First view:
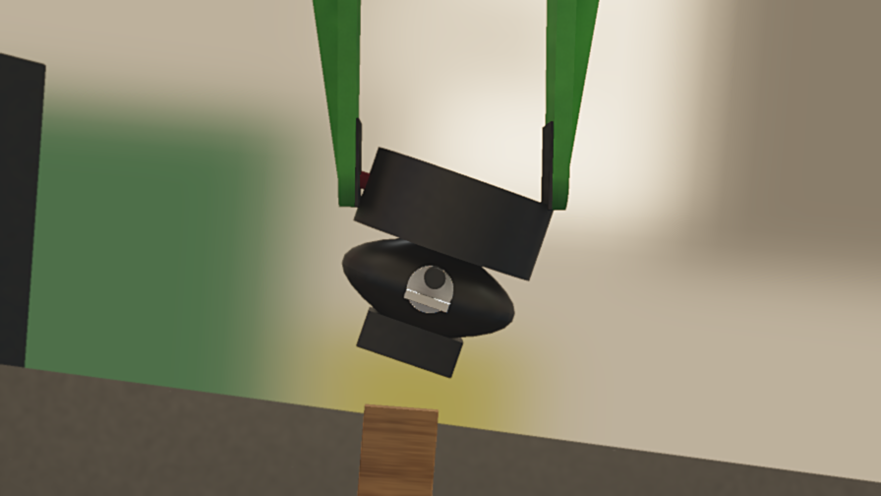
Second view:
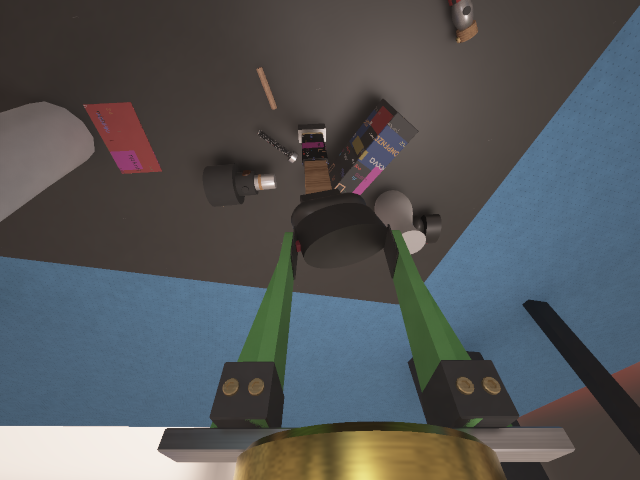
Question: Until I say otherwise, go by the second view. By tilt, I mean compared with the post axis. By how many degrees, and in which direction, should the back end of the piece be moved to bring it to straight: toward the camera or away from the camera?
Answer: 2°, toward the camera
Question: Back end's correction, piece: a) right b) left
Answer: b
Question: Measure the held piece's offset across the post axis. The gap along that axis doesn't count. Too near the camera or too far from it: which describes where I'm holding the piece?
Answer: Too near the camera.
